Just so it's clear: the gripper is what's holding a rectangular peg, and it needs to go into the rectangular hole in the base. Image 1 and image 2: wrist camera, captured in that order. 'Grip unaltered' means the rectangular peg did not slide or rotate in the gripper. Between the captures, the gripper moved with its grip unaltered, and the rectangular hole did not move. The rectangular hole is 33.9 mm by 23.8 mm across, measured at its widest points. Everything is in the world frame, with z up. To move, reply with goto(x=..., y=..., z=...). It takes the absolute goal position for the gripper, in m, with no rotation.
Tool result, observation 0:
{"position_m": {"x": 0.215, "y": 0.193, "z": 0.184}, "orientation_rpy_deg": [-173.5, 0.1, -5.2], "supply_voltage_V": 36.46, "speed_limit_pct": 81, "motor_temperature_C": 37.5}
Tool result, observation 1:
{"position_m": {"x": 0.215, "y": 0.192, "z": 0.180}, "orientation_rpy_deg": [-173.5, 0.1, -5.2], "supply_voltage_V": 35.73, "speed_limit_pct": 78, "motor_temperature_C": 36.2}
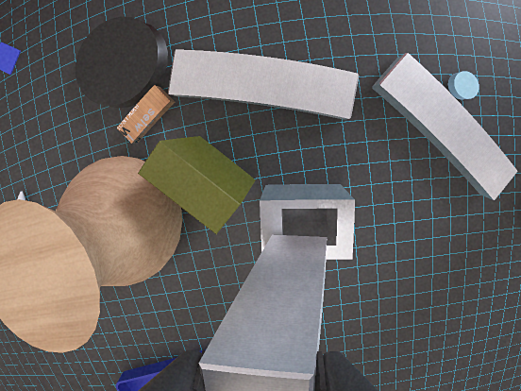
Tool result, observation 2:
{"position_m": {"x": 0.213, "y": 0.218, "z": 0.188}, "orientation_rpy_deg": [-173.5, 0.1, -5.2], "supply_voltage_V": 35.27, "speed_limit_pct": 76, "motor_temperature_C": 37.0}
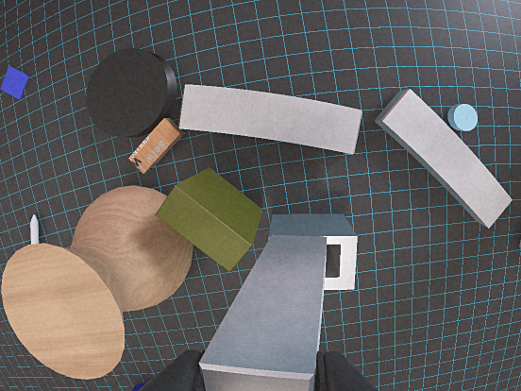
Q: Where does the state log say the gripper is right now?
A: {"x": 0.213, "y": 0.218, "z": 0.188}

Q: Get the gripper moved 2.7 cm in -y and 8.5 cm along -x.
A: goto(x=0.128, y=0.191, z=0.188)
